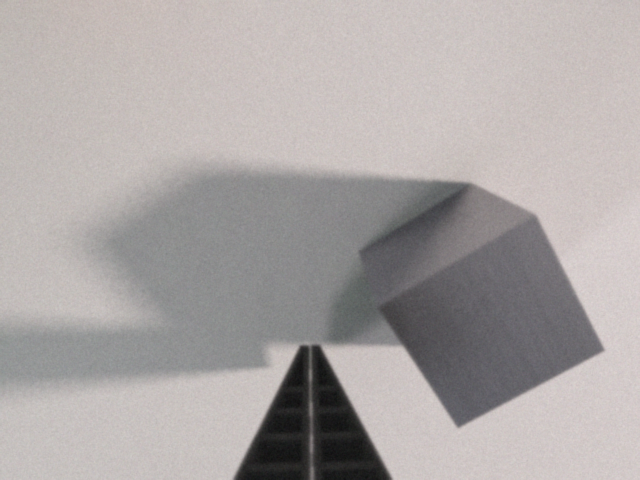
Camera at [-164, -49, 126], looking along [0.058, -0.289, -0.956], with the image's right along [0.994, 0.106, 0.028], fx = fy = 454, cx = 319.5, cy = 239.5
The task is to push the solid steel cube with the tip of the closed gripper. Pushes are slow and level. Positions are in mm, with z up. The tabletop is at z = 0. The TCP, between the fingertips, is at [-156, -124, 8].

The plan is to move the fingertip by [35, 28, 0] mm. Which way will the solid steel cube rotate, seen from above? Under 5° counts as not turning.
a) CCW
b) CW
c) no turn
c

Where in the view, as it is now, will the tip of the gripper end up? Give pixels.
[441, 287]

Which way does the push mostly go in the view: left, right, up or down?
right
